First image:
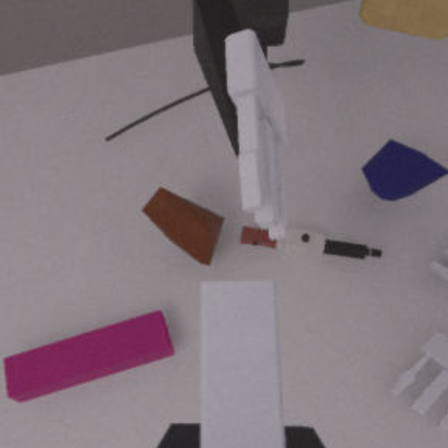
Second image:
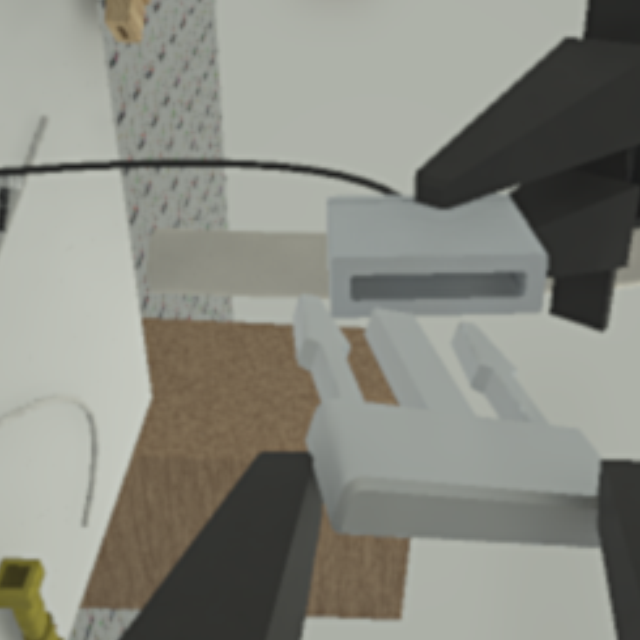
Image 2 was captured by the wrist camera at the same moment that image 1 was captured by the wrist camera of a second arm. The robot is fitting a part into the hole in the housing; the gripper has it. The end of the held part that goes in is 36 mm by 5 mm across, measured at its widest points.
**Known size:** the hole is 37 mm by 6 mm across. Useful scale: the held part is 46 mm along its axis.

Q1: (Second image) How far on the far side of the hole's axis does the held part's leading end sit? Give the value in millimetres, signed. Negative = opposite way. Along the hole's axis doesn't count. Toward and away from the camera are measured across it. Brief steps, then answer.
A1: The second image: leading end at [388, 322], hole at [438, 286]
The first image: leading end at [267, 224], hole at [236, 317]
Let g be the gap along the axis, d the offset away from the second image's camera, and s the offset to the right in the second image
s ≈ -10.7 mm
In the second image it looks 3.1 mm out along the axis: 0.47 g + 0.88 d + 0.06 s = 3.1
In the first image it looks 25.5 mm out along the axis: 0.95 g + 0.08 d + 0.29 s = 25.5
Solving: g = 31.2 mm, d = -12.4 mm
Final answer: -12.4
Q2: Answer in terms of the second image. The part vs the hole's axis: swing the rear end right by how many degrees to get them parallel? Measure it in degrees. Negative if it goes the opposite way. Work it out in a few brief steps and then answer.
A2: Leading end at [388, 322]
30 mm back along its center line: [450, 435]
If it were straight, that would be at [408, 434]
The difference has a component of 40.9 px right
At about 7.52 px/mm, that's 40.9 / 7.52 = 5.4 mm
Its rear end leans asin(5.4 / 30) = 10° that way, so its leading end points left
Final answer: -10
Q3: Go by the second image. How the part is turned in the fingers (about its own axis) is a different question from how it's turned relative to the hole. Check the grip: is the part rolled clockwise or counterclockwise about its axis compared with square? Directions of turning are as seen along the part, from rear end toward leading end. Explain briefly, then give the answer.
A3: Across its leading end, its midline runs from [295, 307] to [472, 336]
Square in the fingers, that would run from [292, 340] to [479, 305]
So it's rolled about 22° clockwise
Final answer: Clockwise
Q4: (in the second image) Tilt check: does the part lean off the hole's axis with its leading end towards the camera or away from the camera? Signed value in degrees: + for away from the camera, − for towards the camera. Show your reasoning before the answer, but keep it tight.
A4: If it were straight, the part would be seen about 30° from end-on
It's seen about 35° from end-on
Its rear end leans 35 - 30 = 5° away from the camera, so its leading end points towards the camera
Final answer: -5
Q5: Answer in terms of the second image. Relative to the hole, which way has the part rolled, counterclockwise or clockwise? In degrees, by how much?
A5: Clockwise, 18 degrees
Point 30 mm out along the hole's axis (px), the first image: [234, 203]
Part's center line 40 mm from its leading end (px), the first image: [258, 92]
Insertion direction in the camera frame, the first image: [-0.01, 0.94, -0.35]
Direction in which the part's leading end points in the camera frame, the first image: [0.03, 0.99, -0.16]
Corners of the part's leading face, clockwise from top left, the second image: [300, 293], [477, 324], [467, 348], [291, 320]
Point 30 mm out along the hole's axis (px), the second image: [463, 364]
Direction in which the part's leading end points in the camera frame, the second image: [-0.26, -0.41, 0.87]
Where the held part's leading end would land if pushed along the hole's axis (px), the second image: [374, 246]
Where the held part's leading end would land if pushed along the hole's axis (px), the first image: [272, 333]
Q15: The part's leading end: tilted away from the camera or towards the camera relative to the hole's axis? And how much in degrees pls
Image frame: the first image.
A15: Away, 11 degrees
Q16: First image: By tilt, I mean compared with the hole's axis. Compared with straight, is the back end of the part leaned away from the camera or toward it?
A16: Toward the camera
